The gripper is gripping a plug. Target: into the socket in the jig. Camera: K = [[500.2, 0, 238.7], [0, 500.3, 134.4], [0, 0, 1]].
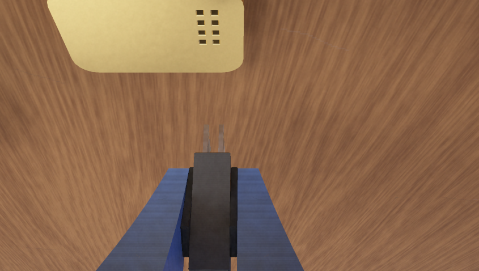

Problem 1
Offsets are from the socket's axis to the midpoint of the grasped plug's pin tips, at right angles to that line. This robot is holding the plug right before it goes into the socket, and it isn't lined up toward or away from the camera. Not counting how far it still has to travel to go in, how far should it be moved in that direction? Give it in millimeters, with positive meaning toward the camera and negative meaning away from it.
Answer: +10.8 mm
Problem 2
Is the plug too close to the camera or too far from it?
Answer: Too far
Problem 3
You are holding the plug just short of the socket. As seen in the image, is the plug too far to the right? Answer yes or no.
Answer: Yes
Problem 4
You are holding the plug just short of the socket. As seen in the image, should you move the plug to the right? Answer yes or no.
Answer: No
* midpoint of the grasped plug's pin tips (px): (214, 136)
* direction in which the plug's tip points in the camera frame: [0.00, -0.87, 0.50]
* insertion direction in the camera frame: [0.00, -0.87, 0.50]
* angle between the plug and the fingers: 30°
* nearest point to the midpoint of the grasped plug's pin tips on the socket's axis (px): (205, 112)
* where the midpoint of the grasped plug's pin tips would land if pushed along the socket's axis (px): (216, 56)
